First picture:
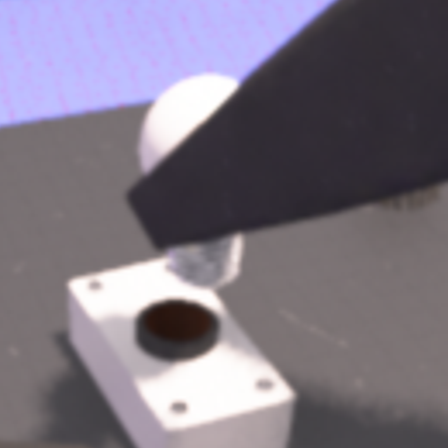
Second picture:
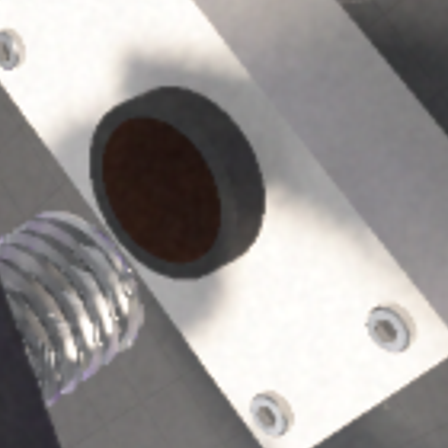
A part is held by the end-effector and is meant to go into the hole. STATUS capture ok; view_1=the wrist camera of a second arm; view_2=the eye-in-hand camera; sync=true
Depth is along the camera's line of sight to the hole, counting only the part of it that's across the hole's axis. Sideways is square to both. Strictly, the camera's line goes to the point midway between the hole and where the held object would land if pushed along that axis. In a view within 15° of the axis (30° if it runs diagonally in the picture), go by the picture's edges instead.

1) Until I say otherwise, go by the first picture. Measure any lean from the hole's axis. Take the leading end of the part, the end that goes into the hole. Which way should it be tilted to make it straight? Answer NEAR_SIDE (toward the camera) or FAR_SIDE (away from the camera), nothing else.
NEAR_SIDE
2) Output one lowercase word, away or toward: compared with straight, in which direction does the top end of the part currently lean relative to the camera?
toward
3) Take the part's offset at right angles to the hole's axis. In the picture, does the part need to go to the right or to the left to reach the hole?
It needs to go to the left.
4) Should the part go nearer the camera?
No
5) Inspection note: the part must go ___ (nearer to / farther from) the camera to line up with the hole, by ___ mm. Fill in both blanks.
Farther from, 3.5 mm
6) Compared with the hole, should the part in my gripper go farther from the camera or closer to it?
It should go farther from the camera.
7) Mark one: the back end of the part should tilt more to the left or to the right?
right
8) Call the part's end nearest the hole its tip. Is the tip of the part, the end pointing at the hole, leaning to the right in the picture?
Yes
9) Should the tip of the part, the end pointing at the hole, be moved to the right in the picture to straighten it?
No
